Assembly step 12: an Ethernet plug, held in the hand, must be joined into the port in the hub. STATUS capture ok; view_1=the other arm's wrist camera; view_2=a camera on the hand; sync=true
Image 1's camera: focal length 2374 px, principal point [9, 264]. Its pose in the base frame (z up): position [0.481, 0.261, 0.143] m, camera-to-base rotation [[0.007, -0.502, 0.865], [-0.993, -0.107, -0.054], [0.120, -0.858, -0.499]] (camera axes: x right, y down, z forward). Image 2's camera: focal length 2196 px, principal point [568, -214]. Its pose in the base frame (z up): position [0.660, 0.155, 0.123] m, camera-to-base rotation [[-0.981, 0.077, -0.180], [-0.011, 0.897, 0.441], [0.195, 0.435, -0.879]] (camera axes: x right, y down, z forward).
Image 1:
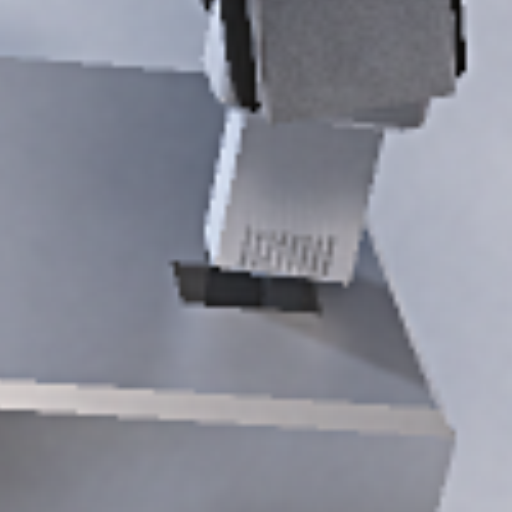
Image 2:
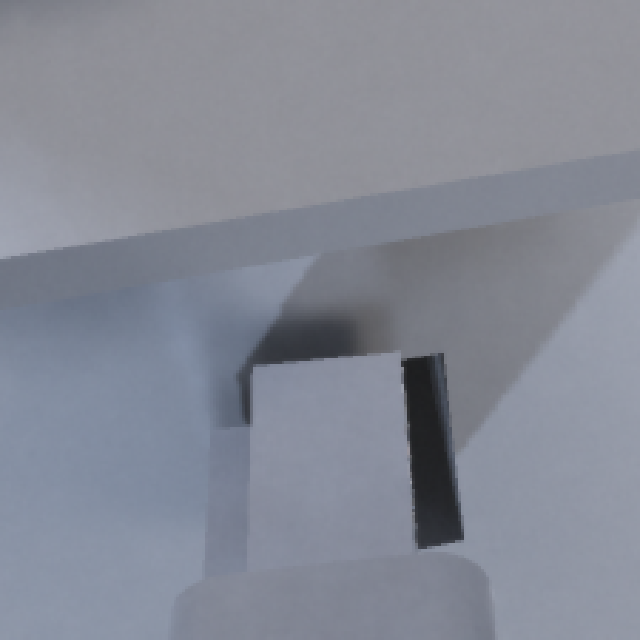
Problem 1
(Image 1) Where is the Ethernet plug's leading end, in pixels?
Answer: [275, 260]
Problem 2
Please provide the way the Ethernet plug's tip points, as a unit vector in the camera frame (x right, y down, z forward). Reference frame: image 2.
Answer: [-0.11, -0.42, 0.90]
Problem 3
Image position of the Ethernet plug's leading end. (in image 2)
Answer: [337, 455]
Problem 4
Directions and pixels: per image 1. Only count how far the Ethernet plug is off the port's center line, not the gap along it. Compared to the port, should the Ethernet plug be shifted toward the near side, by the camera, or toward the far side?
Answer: Toward the near side, 2.6 mm.
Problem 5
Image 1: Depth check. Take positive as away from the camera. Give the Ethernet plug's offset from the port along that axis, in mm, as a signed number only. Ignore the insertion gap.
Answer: +2.6
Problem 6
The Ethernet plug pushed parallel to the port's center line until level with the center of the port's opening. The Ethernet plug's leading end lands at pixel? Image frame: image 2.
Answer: [333, 430]
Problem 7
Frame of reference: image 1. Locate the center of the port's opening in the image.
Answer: [246, 287]
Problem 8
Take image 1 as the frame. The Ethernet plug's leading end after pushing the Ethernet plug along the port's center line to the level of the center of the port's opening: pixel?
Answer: [272, 277]
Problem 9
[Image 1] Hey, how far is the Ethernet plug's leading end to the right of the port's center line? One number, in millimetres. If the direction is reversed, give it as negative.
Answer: +1.9
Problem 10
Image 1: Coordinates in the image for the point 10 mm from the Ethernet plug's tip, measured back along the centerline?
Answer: [298, 151]
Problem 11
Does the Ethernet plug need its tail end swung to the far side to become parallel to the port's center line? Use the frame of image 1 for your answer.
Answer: No
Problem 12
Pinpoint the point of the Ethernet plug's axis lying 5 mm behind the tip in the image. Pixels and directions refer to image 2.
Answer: [339, 534]
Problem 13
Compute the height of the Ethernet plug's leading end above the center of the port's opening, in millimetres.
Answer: 1.7 mm
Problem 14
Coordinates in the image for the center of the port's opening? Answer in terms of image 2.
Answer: [382, 462]
